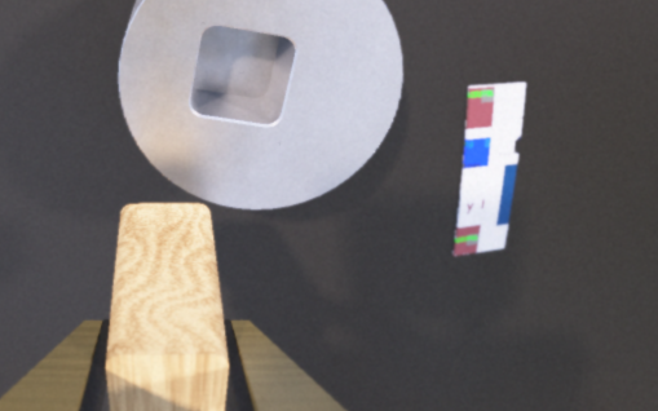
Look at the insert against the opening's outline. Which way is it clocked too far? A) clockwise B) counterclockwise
B

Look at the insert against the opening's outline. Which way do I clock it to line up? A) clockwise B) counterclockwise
A

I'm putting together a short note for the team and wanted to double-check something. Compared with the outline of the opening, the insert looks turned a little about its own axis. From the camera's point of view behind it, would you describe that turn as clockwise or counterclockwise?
Counterclockwise

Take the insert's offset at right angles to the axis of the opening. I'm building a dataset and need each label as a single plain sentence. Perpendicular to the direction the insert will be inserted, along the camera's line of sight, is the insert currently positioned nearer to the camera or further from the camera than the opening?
It is positioned further from the camera.

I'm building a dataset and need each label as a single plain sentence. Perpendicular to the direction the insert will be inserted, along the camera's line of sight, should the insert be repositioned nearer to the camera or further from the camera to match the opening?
It should be repositioned nearer to the camera.

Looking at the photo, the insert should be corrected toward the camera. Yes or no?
Yes

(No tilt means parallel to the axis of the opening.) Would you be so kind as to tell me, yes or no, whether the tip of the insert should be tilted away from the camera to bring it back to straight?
Yes

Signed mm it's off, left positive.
21.2 mm

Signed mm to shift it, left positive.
-21.2 mm

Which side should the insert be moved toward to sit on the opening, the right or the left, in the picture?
right
